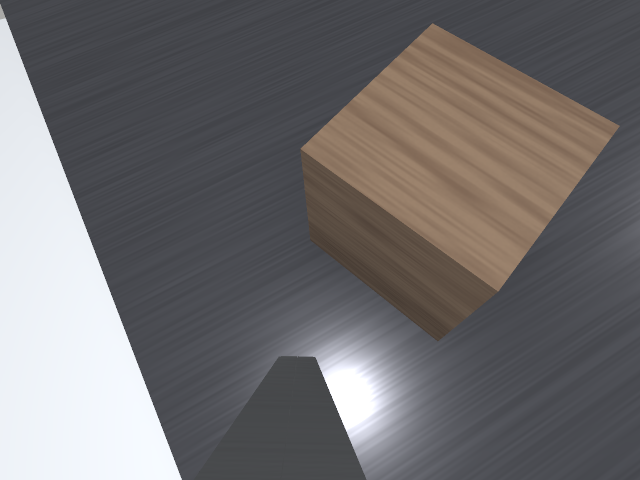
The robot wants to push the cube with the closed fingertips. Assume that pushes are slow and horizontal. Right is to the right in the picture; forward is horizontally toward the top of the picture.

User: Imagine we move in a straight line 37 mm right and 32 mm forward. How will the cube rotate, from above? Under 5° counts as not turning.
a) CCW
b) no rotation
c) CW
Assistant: a

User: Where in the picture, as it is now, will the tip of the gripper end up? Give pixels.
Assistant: (414, 262)

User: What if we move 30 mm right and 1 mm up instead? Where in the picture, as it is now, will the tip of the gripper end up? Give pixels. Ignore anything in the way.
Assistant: (400, 363)

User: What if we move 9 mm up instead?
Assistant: (295, 359)
